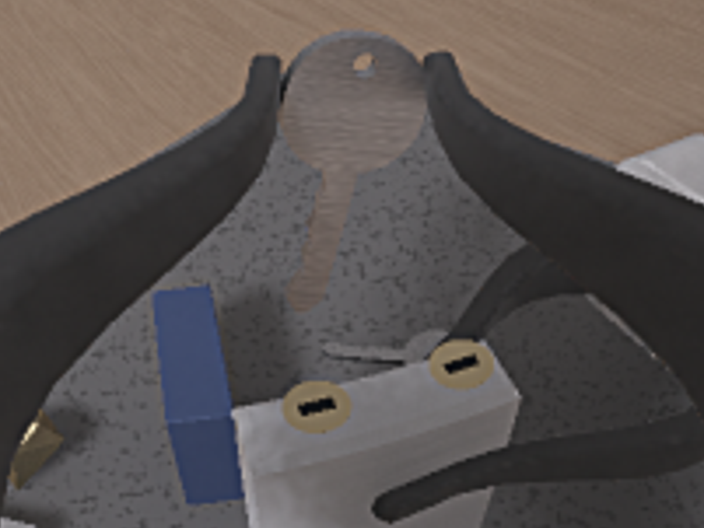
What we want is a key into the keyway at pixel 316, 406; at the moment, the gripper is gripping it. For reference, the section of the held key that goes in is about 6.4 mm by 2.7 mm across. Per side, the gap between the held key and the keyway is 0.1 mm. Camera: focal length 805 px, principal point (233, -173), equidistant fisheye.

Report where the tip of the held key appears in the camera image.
(299, 308)
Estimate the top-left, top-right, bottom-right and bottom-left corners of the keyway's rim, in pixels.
(296, 405), (332, 396), (337, 408), (301, 417)
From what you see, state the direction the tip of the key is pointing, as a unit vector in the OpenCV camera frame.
[-0.18, 0.98, 0.04]
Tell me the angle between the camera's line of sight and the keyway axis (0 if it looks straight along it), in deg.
34.2°
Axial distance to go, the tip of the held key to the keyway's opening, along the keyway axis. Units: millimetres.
17 mm
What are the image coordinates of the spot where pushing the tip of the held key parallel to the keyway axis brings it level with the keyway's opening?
(301, 364)
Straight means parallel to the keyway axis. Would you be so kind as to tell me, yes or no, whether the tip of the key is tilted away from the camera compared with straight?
No
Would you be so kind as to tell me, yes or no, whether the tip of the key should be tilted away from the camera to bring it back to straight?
Yes
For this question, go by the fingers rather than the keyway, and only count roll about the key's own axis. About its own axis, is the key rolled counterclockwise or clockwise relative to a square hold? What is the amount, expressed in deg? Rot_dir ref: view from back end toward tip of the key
Can't tell exactly from this view: somewhere between 1.0° counterclockwise and 32.0° counterclockwise. I'd look again from closer, or from another side.
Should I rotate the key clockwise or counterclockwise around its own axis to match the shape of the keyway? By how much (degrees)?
Unclear from this view: probably between 16.0° clockwise and 14.0° counterclockwise. A closer look or another angle would help.
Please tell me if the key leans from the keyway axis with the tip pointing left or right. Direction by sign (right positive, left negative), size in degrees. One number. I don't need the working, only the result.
-13.8
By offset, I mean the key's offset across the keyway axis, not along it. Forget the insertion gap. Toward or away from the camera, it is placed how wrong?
Too far away from the camera
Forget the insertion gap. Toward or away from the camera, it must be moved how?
Toward the camera
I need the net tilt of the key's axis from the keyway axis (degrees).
18.9°
